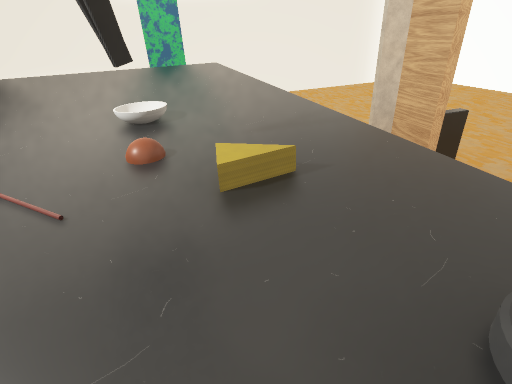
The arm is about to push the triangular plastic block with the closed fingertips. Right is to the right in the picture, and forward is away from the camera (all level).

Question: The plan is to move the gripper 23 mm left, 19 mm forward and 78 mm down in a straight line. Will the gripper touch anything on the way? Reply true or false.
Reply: false
